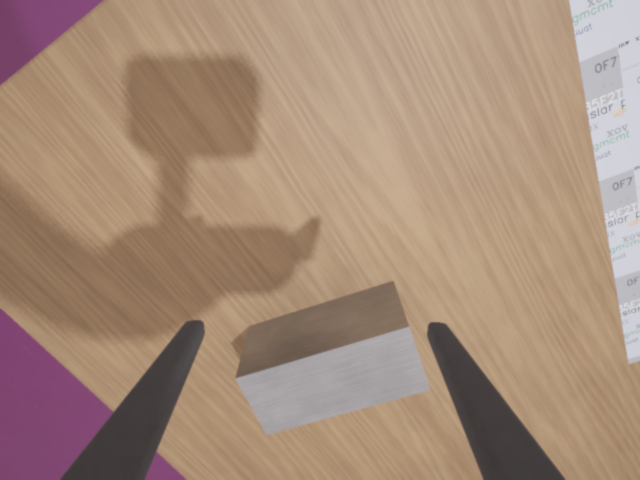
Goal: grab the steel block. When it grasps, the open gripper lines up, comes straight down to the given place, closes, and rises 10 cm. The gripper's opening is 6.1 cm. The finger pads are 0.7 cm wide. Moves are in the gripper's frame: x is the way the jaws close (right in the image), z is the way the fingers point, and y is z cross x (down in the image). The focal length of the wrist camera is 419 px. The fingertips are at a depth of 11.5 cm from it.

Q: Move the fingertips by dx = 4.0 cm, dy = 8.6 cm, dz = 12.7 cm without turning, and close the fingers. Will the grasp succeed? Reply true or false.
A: false

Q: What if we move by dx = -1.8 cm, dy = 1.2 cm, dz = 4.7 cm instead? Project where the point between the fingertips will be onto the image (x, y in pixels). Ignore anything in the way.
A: (269, 283)

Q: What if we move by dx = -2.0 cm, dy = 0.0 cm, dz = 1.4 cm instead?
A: (251, 301)

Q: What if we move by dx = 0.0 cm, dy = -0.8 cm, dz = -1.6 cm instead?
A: (316, 341)

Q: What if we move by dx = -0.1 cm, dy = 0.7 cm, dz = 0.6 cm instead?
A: (311, 337)
